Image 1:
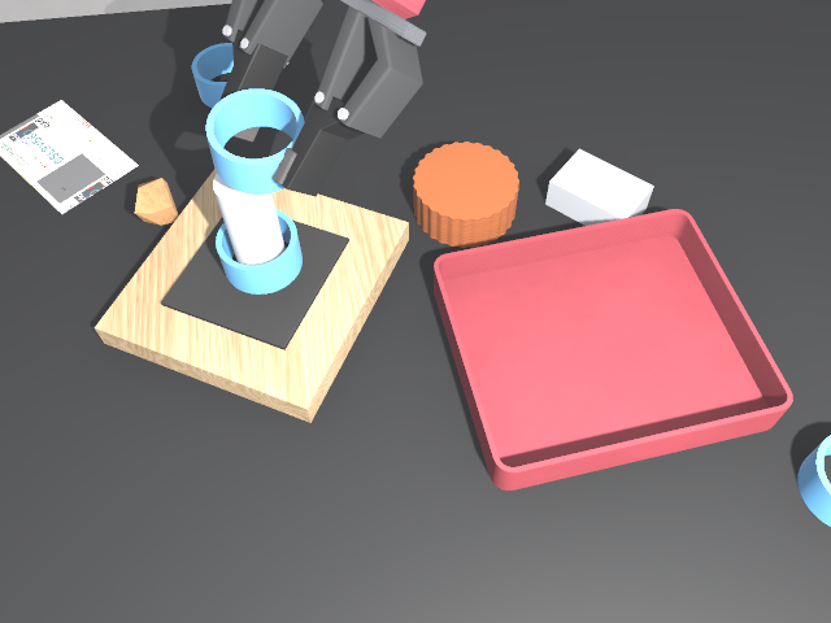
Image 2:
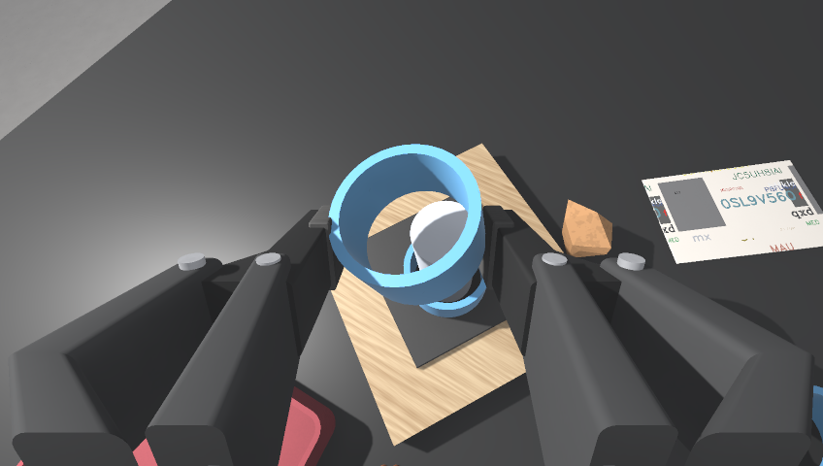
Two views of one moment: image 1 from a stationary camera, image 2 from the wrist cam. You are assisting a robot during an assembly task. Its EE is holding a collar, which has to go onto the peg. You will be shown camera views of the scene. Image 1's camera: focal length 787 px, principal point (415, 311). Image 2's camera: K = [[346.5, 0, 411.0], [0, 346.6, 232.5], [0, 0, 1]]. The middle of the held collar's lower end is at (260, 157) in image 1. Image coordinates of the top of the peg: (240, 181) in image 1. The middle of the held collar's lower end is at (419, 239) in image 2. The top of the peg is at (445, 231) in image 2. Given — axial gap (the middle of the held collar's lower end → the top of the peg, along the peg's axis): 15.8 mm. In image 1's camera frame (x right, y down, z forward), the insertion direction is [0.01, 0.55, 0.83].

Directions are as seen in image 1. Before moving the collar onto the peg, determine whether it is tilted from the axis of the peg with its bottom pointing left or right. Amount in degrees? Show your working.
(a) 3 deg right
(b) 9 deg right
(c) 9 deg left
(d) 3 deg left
Bottom at (260, 157)
20 mm back along its center line: (255, 127)
If it were straight, that would be at (252, 123)
The difference has a component of 2.2 px right
At about 2.38 px/mm, that's 2.2 / 2.38 = 0.9 mm
Its back end leans asin(0.9 / 20) = 3° that way, so its bottom points left
So: d
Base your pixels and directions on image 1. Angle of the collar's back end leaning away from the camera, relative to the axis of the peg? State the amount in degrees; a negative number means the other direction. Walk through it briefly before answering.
If it were straight, the collar would be seen about 46° from end-on
It's seen about 39° from end-on
Its back end leans 46 - 39 = 7° toward the camera, so its bottom points away from the camera
So: -7
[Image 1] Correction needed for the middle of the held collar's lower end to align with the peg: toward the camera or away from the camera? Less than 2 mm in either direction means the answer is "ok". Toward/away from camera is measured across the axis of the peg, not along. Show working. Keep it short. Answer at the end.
Image 1: bottom at (260, 157), peg at (240, 181)
Image 2: bottom at (419, 239), peg at (445, 231)
Let g be the gap along the axis, d the offset away from image 1's camera, and s the offset to the right in image 1
s ≈ 11.6 mm
In image 1 it looks 8.2 mm out along the axis: 0.7 g + 0.71 d - 0.02 s = 8.2
In image 2 it looks -8.2 mm across the axis (right is positive): 0.91 d - 0.4 s = -8.2
Solving: g = 16.0 mm, d = -3.9 mm
So: Away
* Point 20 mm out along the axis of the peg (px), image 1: (231, 150)
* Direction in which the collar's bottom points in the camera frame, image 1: [-0.07, 0.46, 0.89]
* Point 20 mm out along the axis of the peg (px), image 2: (443, 206)
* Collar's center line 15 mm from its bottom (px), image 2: (406, 219)
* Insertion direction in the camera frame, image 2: [0.11, 0.39, 0.92]
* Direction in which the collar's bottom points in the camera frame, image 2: [0.24, 0.39, 0.89]
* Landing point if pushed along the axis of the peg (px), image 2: (422, 256)
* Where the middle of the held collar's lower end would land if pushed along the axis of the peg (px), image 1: (266, 181)
